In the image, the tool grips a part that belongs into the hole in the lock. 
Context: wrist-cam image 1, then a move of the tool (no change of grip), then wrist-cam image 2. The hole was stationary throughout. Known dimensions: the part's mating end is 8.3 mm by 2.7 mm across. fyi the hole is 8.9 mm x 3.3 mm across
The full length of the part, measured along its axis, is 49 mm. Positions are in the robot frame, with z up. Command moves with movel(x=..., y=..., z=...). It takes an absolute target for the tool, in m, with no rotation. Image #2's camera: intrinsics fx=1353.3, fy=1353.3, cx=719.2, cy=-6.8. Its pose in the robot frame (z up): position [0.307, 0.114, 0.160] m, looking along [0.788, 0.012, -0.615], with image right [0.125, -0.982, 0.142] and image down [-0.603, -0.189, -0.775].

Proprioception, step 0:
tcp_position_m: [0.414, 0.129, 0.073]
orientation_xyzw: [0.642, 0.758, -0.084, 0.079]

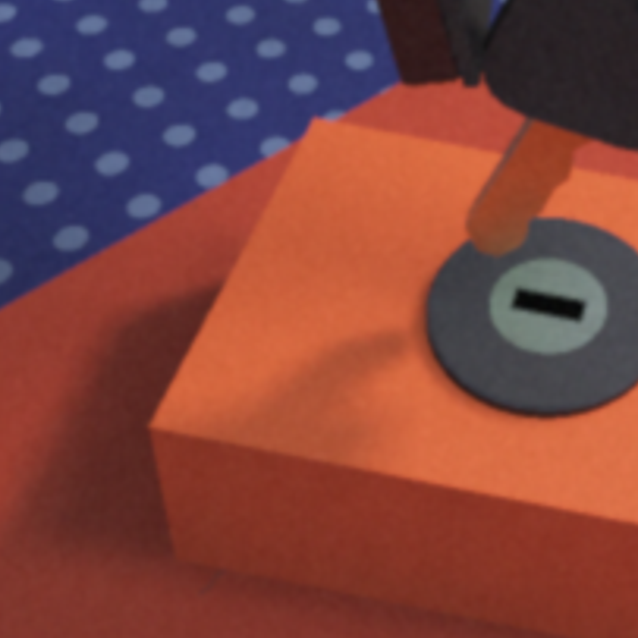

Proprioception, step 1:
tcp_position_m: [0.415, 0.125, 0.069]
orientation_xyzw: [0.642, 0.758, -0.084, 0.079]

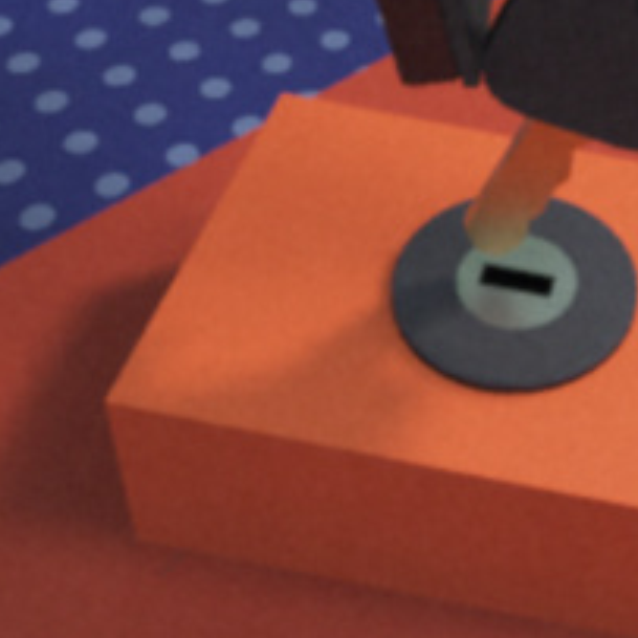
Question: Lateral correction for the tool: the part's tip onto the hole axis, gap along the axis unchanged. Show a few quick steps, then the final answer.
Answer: Now at [0.415, 0.125, 0.069]
Move by [0.000, -0.004, 0.000]
x: 0.415 + 0.000 = 0.415
y: 0.125 - 0.004 = 0.121
z: 0.069 + 0.000 = 0.069
Final answer: movel(x=0.415, y=0.121, z=0.069)

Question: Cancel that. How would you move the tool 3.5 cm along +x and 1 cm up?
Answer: movel(x=0.450, y=0.125, z=0.079)
